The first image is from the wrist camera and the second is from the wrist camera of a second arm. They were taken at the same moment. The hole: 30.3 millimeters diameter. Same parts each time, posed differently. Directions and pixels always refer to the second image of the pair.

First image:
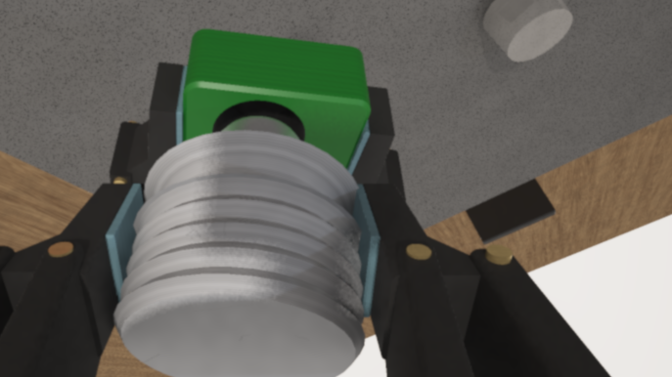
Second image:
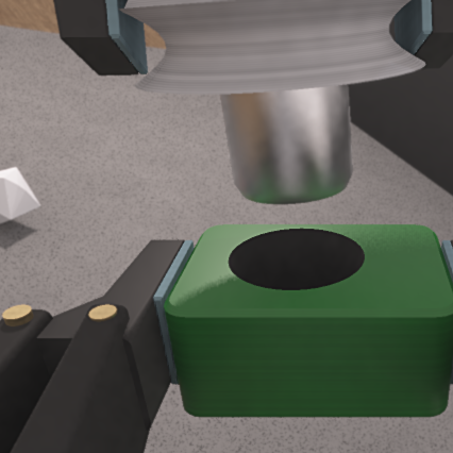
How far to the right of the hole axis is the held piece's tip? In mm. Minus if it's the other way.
0.3

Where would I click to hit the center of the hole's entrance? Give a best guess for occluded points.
(297, 256)

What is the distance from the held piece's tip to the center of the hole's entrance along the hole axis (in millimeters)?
13.0

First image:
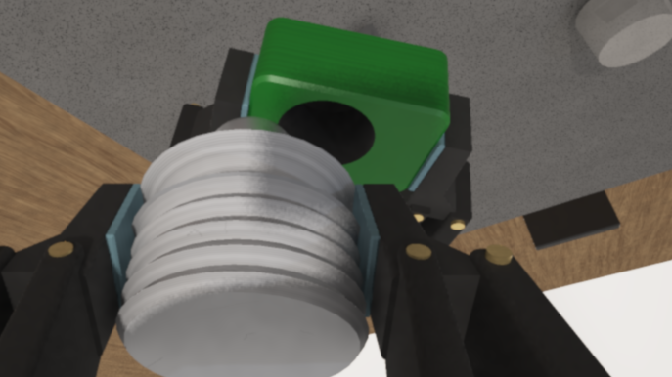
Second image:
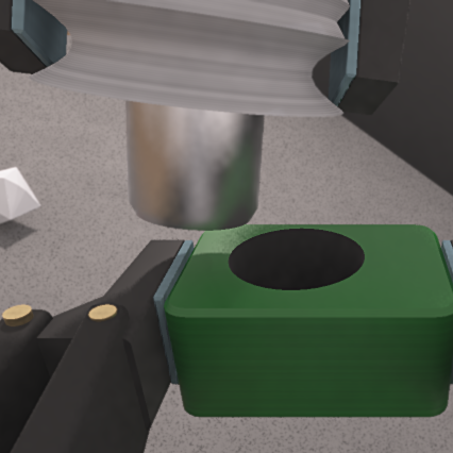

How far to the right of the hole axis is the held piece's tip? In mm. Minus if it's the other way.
-21.0

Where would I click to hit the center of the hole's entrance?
(297, 256)

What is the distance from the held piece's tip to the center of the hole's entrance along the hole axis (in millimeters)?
10.2

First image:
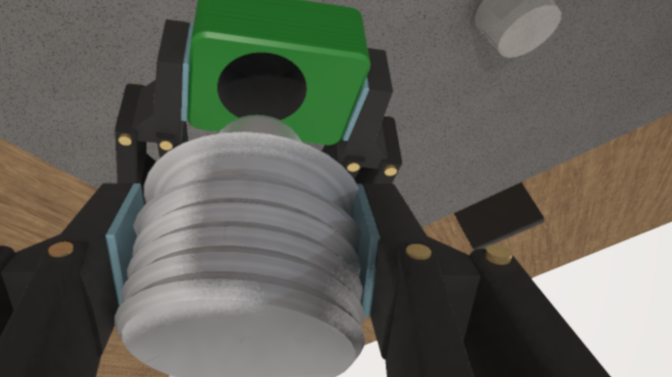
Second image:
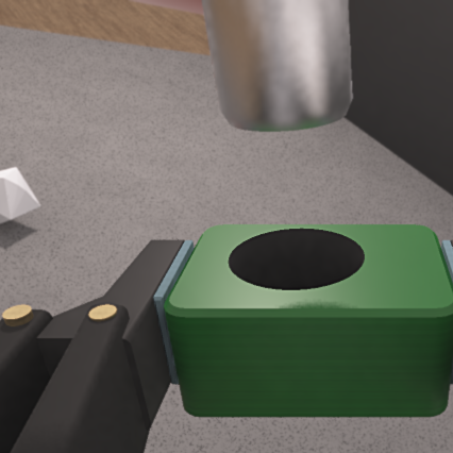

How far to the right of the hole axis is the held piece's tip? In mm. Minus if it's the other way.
-0.5

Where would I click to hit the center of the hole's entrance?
(297, 256)

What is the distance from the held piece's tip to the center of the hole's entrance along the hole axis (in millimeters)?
29.6

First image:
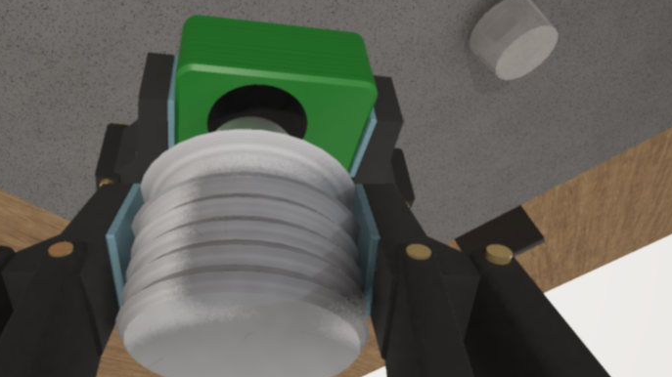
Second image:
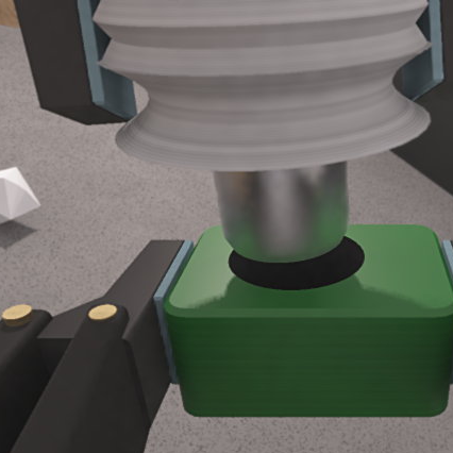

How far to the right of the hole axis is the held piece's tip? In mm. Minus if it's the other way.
-1.8

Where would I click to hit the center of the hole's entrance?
(297, 256)

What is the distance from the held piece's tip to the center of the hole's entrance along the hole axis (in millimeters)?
6.3
